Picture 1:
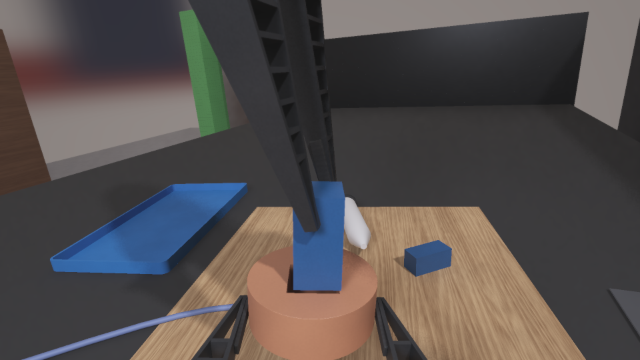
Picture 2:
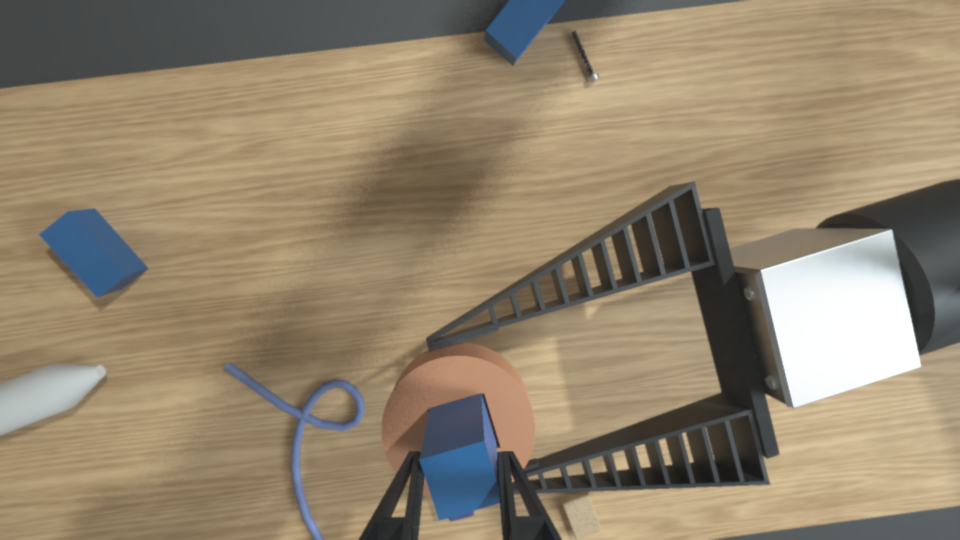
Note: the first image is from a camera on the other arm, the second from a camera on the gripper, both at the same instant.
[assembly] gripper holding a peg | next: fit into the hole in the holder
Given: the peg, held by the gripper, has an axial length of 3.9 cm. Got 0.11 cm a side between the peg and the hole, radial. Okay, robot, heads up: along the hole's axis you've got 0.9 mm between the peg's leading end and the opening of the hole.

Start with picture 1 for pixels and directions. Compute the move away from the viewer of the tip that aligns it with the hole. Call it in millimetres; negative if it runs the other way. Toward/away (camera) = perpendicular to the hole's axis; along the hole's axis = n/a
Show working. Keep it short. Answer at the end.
Picture 1: tip at (317, 276), hole at (313, 278)
Picture 2: tip at (463, 425), hole at (464, 428)
Let g be the gap along the axis, d the offset away from picture 1's camera, and s the offset to the right in picture 1
s ≈ 1.7 mm
In picture 1 it looks 0.7 mm out along the axis: 0.83 g + 0.55 d = 0.7
In picture 2 it looks -0.5 mm across the axis (right is positive): -0.95 d - 0.33 s = -0.5
Solving: g = 0.9 mm, d = -0.1 mm
=> 0.1

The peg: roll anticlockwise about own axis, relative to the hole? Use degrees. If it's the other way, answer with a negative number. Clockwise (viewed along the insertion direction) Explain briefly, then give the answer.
Across its tip, its midline runs from (295, 276) to (339, 276)
Matched to the hole, that would run from (294, 276) to (339, 276)
So it's rolled about 0°
=> 0

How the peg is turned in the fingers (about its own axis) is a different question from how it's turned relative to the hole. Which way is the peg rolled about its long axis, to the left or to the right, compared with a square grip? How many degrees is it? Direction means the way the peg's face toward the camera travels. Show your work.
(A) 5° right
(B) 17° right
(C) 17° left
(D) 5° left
Across its tip, its midline runs from (295, 276) to (339, 276)
Square in the fingers, that would run from (296, 272) to (339, 280)
So it's rolled about 17° to the right
=> B

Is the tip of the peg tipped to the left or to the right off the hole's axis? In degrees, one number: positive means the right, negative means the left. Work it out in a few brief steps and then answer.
Tip at (317, 276)
30 mm back along its center line: (318, 210)
If it were straight, that would be at (319, 209)
The difference has a component of 0.6 px to the left
At about 2.56 px/mm, that's 0.6 / 2.56 = 0.2 mm
Its tail end leans asin(0.2 / 30) = 0° that way
=> 0
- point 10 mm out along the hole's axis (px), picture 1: (313, 256)
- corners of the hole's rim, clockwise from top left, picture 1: (290, 264), (336, 265), (339, 293), (286, 293)
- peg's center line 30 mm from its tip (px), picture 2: (462, 466)
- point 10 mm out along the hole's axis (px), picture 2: (463, 440)
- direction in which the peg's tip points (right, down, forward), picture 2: [-0.02, -0.11, 0.99]
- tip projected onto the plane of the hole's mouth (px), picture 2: (463, 424)
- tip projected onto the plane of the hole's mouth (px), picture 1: (317, 278)
